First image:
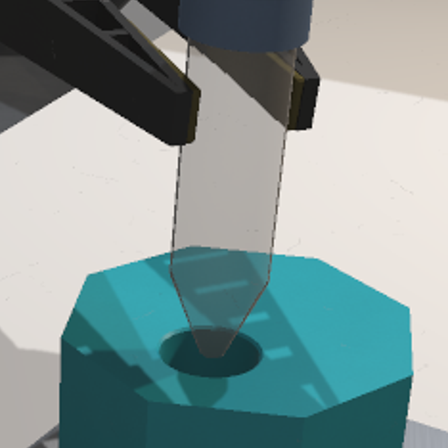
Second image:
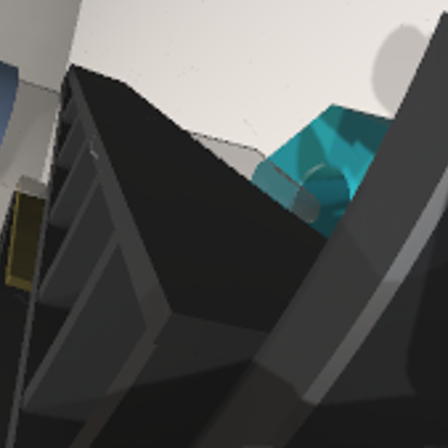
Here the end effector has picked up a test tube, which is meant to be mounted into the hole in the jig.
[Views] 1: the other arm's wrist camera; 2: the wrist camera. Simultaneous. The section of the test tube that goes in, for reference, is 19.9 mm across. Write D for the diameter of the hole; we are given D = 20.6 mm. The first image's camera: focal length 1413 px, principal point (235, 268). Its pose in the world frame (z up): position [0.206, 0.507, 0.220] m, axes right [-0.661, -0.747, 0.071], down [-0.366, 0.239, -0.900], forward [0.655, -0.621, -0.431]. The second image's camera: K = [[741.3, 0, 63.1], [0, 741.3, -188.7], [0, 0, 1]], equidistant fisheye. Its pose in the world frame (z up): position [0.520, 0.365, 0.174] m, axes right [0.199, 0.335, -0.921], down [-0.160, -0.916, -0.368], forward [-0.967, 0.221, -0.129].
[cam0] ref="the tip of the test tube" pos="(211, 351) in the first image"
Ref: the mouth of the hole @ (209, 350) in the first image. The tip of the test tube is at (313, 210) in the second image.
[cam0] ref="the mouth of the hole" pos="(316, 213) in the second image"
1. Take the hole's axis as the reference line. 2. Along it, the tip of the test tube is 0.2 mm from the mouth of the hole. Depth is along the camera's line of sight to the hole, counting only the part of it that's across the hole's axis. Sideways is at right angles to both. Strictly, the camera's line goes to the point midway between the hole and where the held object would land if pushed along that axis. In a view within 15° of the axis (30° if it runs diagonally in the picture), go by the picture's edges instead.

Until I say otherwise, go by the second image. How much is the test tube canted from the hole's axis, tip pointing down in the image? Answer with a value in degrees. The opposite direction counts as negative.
1
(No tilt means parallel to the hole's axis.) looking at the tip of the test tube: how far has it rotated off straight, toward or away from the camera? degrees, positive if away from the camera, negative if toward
-2°
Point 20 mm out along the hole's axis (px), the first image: (216, 262)
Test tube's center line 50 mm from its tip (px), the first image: (234, 122)
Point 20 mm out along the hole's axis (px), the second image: (234, 197)
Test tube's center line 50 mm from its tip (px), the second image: (88, 156)
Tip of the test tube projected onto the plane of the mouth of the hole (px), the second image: (314, 210)
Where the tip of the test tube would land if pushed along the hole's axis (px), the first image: (211, 353)
